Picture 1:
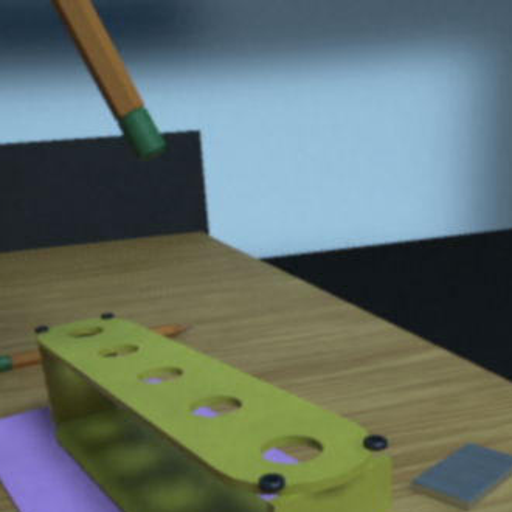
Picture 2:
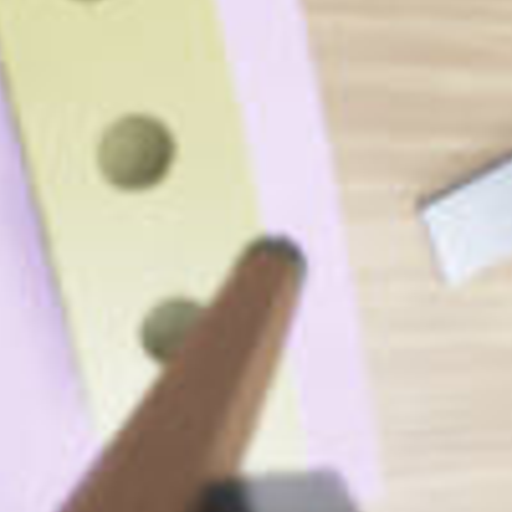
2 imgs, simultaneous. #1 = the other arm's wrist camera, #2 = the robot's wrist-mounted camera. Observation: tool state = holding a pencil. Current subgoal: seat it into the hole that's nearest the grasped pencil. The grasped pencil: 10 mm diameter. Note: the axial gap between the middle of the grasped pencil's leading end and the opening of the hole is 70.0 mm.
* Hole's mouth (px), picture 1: x=160, y=374
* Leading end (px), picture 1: x=152, y=155
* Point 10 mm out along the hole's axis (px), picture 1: x=156, y=346
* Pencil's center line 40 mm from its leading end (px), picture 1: x=83, y=26
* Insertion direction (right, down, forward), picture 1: [0.07, 0.94, 0.33]
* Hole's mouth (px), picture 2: x=136, y=153
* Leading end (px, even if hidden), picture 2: x=273, y=267
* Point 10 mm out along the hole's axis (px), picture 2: x=146, y=165
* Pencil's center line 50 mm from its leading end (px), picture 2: x=229, y=355
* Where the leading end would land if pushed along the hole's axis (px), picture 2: x=167, y=150
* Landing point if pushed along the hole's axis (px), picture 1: x=177, y=371
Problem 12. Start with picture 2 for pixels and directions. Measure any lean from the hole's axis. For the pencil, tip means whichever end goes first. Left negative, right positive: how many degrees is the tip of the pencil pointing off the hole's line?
22°
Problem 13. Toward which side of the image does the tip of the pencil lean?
Right
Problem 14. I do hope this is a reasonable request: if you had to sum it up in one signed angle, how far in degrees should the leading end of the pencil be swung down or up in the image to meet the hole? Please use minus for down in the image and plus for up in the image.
+8°
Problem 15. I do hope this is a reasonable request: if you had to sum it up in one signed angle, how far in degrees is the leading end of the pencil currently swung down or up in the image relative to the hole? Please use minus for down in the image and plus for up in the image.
-8°
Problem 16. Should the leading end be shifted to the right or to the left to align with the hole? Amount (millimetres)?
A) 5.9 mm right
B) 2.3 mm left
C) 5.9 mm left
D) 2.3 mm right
C
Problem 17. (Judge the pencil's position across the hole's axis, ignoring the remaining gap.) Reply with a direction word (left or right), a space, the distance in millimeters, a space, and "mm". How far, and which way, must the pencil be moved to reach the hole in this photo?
left 5.9 mm
